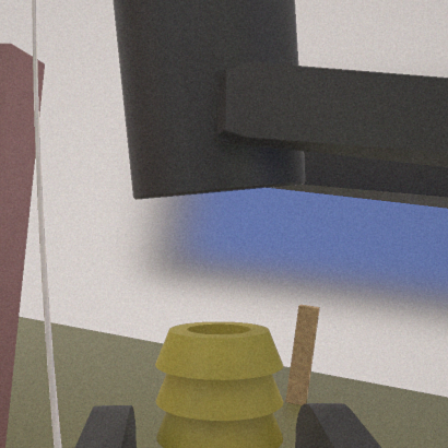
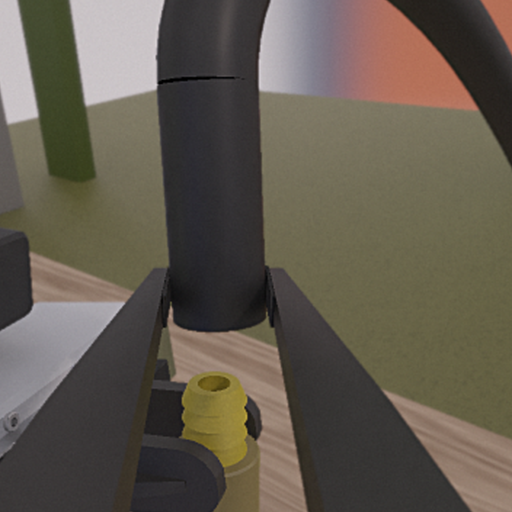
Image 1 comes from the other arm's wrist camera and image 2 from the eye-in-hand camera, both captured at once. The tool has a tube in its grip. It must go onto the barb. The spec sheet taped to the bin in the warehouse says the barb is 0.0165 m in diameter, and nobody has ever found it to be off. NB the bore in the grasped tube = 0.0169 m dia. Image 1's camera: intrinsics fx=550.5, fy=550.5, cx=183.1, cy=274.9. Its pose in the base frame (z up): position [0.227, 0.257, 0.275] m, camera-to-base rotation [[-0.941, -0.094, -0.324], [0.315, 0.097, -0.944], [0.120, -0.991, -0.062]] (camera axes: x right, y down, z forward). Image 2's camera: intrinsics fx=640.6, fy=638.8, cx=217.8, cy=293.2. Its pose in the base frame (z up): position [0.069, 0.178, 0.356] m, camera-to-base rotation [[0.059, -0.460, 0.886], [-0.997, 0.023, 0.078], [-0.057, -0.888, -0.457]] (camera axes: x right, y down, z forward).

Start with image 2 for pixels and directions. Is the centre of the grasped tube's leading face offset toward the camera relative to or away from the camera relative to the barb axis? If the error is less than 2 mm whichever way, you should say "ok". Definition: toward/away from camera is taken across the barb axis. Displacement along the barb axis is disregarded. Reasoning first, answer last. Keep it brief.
Image 2: leading end at [219, 318], barb at [214, 383]
Image 1: leading end at [218, 192], barb at [218, 329]
Let g be the gap along the axis, d the offset away from image 2's camera, and s the offset to the right in image 2
s ≈ 1.6 mm
In image 2 it looks 15.1 mm out along the axis: 0.88 g + 0.47 d = 15.1
In image 1 it looks 0.0 mm across the axis (right is positive): -0.9 d - 0.44 s = 0.0
Solving: g = 17.6 mm, d = -0.8 mm
Final answer: ok
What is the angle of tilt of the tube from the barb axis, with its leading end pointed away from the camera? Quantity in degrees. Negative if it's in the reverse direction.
-6
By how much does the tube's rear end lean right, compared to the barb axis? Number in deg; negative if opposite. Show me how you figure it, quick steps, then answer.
Leading end at [219, 318]
50 mm back along its center line: [208, 98]
If it were straight, that would be at [217, 98]
The difference has a component of 9.0 px left
At about 4.69 px/mm, that's 9.0 / 4.69 = 1.9 mm
Its rear end leans asin(1.9 / 50) = 2° that way, so its leading end points right
Final answer: -2
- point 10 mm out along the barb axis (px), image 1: [218, 251]
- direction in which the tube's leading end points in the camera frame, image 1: [0.09, 0.99, 0.14]
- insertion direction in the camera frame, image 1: [0.01, 1.00, 0.07]
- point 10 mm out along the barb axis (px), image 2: [213, 346]
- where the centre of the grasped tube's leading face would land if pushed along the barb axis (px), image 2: [220, 384]
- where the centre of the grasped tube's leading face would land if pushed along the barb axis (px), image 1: [219, 326]
